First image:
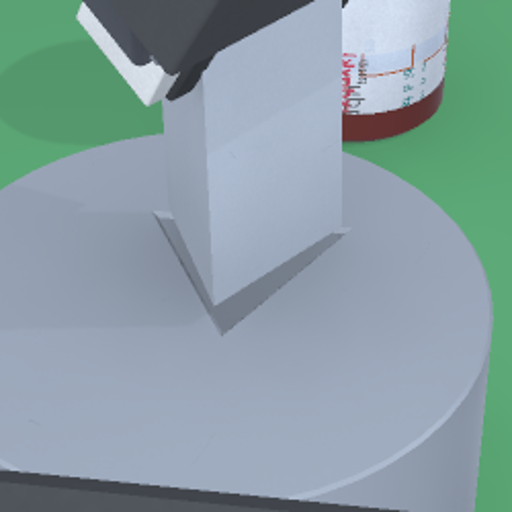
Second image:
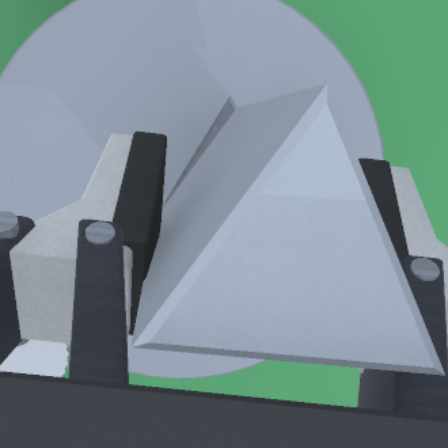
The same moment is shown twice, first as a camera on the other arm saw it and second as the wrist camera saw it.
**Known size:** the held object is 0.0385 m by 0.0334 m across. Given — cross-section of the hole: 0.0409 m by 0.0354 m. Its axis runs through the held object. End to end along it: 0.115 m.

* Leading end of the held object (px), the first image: (241, 249)
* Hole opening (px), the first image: (241, 255)
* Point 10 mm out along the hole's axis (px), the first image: (241, 217)
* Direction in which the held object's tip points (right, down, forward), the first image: [0.02, 0.90, 0.44]
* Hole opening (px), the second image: (227, 185)
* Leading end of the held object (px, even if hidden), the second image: (227, 186)
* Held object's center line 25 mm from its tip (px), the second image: (235, 195)
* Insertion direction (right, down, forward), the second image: [-0.02, -0.17, 0.99]
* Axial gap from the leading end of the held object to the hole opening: 1.6 mm
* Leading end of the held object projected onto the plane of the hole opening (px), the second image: (227, 185)
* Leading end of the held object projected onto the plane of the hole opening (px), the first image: (242, 255)

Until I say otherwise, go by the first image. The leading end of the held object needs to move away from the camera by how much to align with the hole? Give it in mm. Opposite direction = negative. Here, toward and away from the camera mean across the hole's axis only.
0.0

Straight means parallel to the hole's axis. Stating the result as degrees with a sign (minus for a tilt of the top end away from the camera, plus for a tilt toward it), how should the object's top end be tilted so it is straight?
+5°

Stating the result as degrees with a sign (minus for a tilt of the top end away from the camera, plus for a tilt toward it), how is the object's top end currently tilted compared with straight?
-5°

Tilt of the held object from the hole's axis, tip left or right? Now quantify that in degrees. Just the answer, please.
1° right

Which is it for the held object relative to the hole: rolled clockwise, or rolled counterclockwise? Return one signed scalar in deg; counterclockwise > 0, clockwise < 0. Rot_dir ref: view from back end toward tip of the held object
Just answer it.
-5

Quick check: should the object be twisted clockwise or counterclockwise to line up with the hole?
counterclockwise

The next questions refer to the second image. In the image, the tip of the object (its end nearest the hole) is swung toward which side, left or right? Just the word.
left

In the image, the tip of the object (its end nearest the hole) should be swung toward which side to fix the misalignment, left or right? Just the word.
right
